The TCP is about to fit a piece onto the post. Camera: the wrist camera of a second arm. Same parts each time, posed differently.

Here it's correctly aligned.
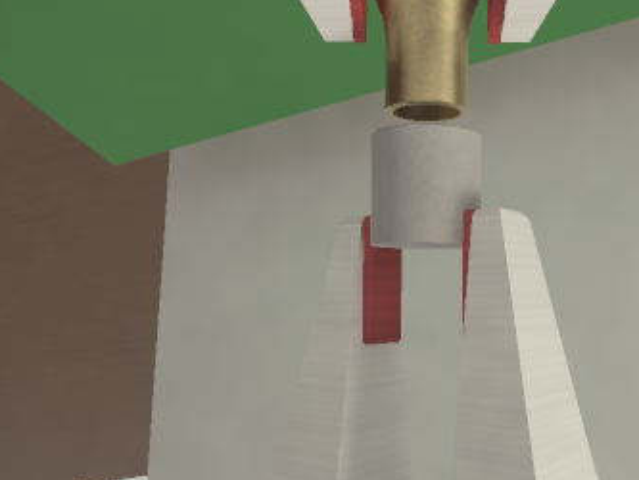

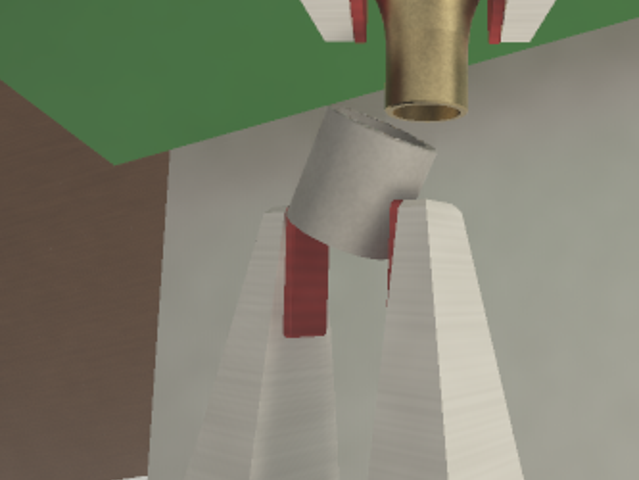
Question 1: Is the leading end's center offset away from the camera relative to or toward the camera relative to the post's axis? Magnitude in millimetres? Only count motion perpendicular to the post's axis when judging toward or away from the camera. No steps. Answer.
8 mm toward
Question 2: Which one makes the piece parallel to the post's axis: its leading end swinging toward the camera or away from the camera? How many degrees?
18 deg away
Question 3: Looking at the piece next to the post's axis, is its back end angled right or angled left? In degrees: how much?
23 deg left
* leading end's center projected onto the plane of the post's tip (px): (384, 99)
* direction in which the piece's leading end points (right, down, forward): [0.40, -0.88, -0.26]
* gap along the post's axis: 4 mm

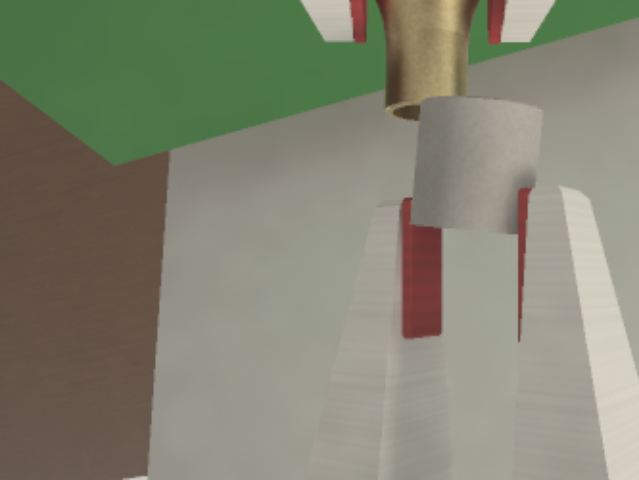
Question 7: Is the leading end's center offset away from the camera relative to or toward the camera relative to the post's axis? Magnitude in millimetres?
12 mm toward
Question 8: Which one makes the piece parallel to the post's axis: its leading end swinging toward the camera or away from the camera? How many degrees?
6 deg away
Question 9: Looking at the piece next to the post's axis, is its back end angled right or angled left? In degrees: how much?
5 deg left
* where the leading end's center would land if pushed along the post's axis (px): (481, 93)
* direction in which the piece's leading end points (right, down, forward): [0.09, -0.99, -0.08]
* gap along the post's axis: 2 mm

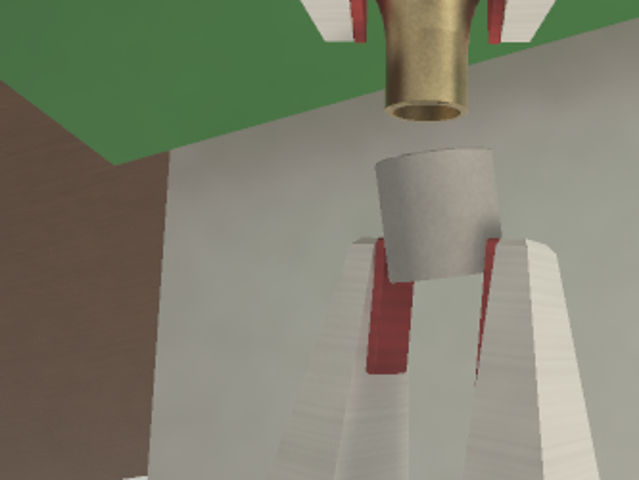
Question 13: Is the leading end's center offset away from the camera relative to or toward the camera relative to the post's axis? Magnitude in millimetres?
8 mm toward
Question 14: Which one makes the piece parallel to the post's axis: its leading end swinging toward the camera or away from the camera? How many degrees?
3 deg away
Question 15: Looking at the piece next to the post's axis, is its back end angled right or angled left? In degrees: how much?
7 deg right
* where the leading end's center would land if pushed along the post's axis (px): (433, 100)
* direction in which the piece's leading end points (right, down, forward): [-0.12, -0.99, -0.03]
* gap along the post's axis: 9 mm
